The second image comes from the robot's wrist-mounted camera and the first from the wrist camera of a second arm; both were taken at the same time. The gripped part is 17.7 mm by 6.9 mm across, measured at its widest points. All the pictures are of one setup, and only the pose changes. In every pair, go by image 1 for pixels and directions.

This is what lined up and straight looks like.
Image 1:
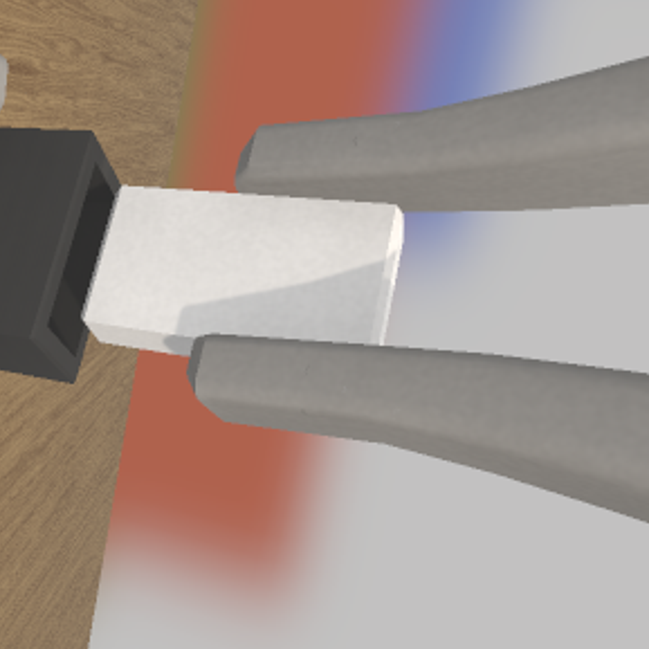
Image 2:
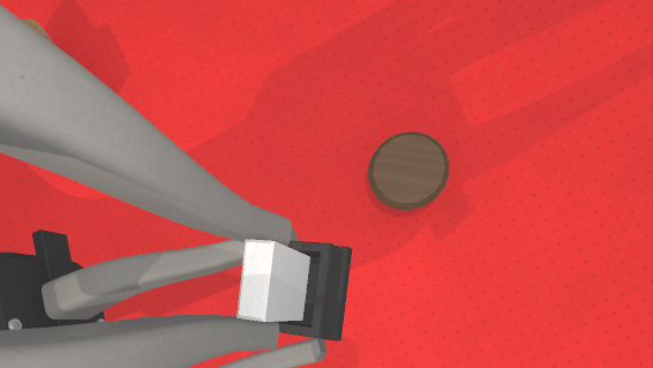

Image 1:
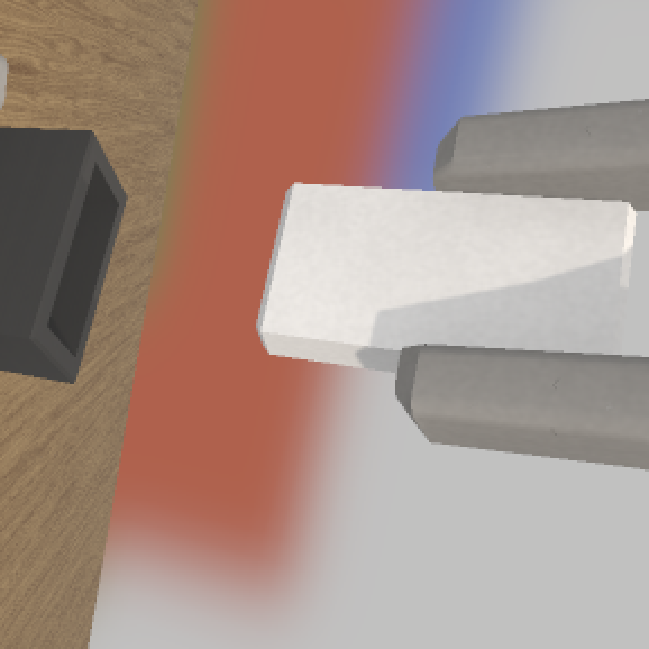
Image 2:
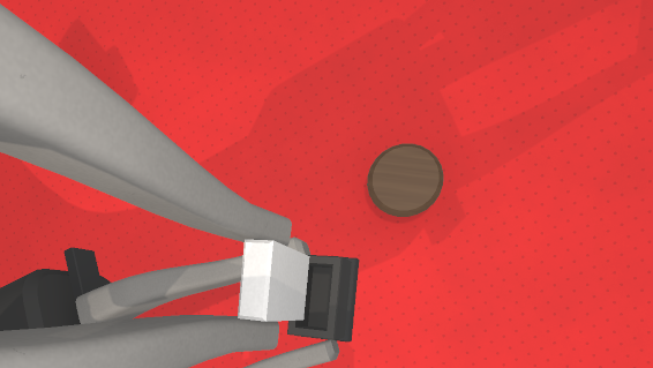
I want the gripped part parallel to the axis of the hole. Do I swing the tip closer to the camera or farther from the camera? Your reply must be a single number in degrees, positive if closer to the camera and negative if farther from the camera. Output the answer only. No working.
0.1

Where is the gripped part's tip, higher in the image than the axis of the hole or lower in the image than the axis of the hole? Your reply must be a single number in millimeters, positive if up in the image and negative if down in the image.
1.6

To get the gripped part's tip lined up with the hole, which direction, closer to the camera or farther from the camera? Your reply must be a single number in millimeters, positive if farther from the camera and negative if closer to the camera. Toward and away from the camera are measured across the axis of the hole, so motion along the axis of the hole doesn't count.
-0.9

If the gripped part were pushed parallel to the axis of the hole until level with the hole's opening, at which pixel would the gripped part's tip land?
[89, 248]

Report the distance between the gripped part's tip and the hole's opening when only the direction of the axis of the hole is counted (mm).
21.8 mm

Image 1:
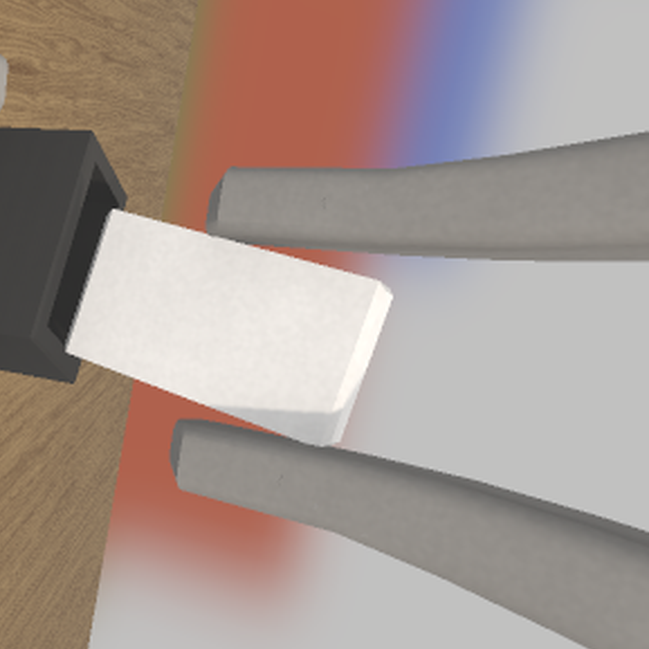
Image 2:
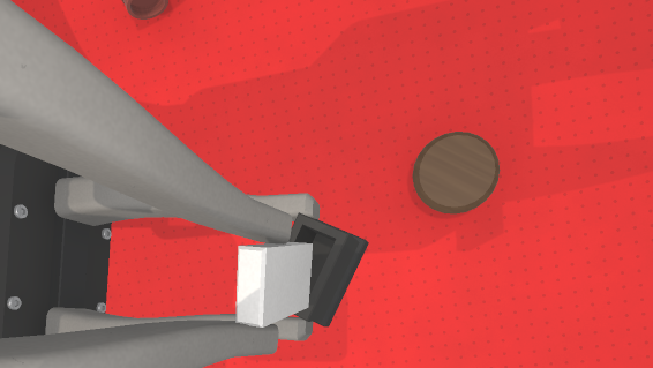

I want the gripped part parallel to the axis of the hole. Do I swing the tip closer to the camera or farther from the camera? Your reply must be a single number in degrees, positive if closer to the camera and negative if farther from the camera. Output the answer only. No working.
4.3

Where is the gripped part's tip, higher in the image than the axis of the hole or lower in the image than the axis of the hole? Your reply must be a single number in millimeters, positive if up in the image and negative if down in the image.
-2.4

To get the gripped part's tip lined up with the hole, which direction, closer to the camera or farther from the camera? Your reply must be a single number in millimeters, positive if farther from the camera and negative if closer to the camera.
0.2

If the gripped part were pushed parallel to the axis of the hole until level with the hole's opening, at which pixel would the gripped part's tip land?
[82, 280]

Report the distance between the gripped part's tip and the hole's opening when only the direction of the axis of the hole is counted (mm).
1.7 mm

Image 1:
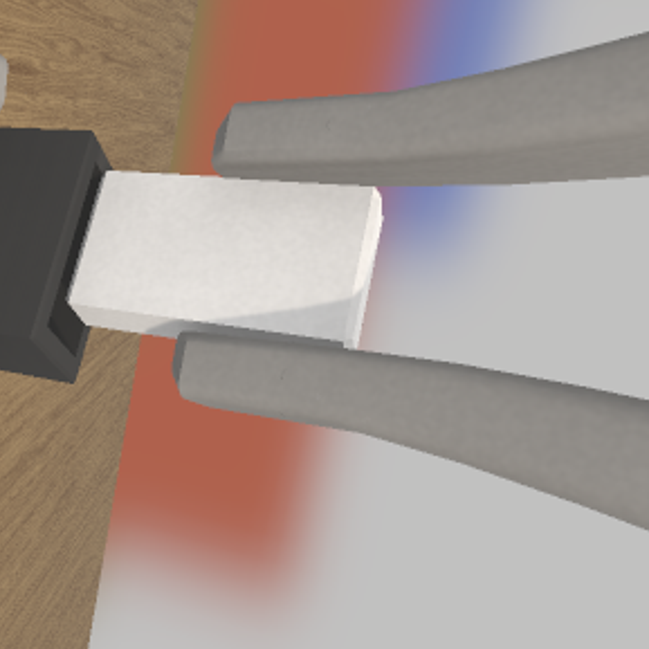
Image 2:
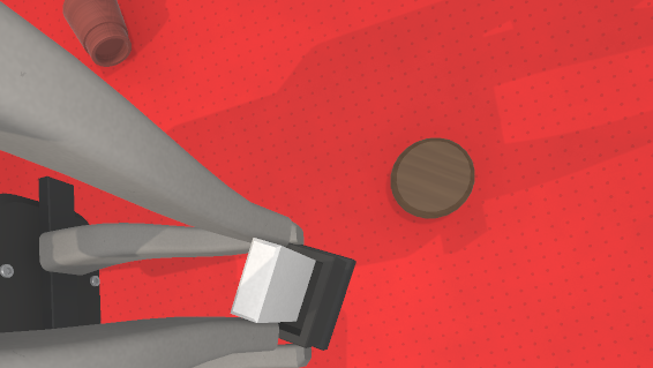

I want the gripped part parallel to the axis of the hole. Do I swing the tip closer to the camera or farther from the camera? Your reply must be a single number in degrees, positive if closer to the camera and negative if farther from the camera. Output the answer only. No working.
0.4

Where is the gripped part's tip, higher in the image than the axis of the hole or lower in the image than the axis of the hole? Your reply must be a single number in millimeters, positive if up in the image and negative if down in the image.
1.7

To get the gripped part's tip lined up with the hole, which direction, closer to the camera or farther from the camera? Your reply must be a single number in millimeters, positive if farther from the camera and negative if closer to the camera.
-0.7

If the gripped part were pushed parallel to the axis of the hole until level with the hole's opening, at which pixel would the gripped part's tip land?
[89, 247]

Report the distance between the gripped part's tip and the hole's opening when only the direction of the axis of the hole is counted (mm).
0.2 mm

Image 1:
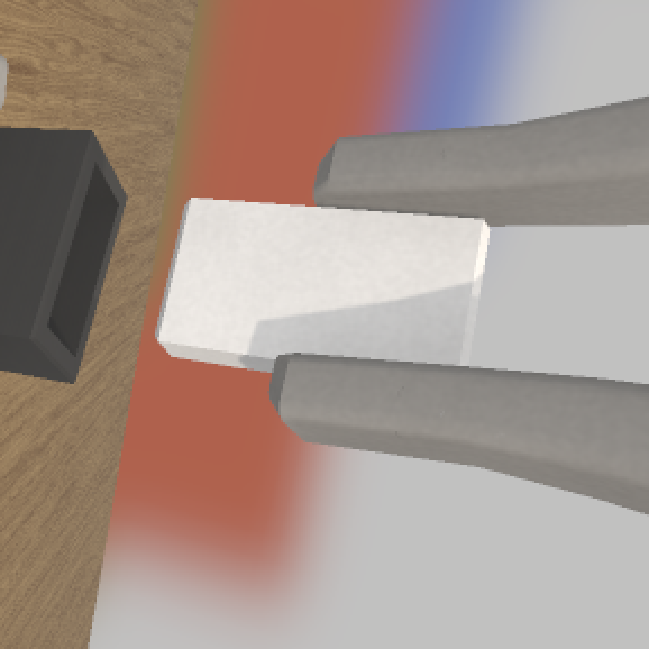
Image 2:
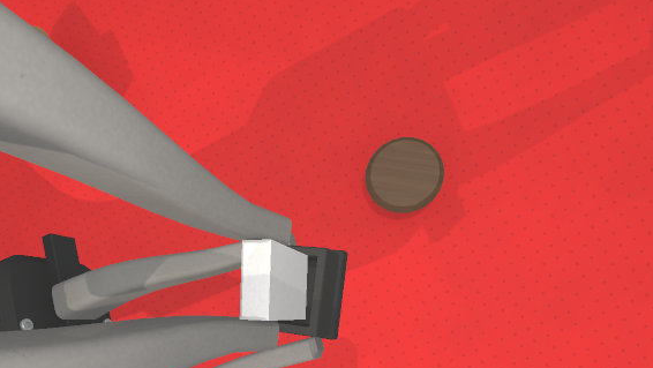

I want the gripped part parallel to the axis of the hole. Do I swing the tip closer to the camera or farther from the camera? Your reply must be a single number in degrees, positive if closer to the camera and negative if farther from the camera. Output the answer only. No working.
0.0

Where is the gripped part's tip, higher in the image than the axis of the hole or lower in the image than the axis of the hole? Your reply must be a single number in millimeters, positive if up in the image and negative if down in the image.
-0.7

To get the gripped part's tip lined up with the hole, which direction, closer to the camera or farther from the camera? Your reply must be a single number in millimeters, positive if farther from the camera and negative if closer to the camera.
-2.8

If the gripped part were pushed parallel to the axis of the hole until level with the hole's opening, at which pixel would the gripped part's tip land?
[93, 267]

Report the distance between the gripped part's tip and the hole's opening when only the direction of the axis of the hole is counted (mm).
10.4 mm

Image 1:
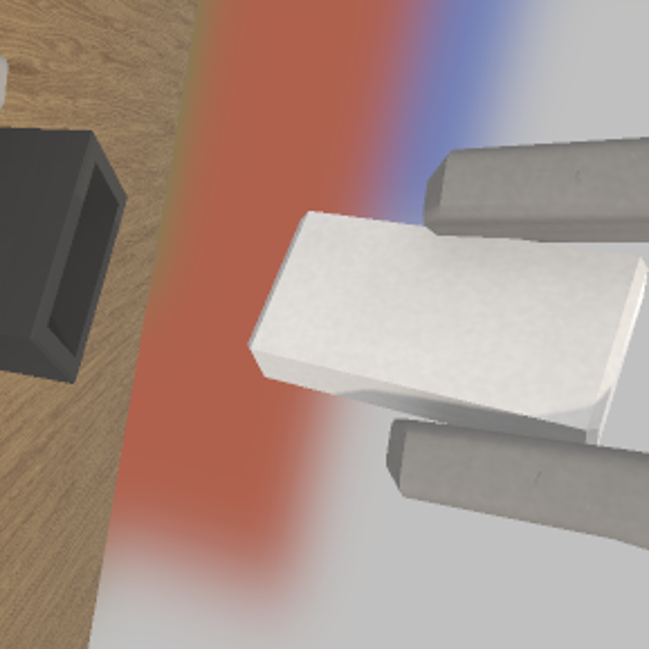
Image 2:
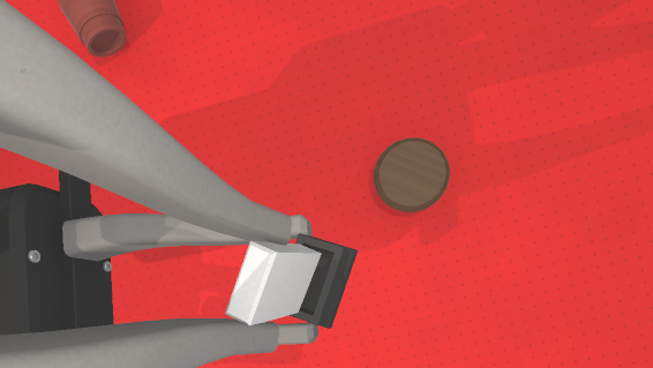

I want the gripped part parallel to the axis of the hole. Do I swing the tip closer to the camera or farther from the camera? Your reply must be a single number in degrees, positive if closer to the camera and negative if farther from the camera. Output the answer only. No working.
9.6

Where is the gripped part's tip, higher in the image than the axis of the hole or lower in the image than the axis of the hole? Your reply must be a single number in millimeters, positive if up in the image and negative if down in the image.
-1.0

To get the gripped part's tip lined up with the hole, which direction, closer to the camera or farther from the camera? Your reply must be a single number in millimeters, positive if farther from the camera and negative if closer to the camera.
-1.9

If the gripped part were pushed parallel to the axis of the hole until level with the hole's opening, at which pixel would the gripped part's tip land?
[90, 269]

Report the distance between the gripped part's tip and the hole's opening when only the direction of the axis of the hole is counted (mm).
22.6 mm
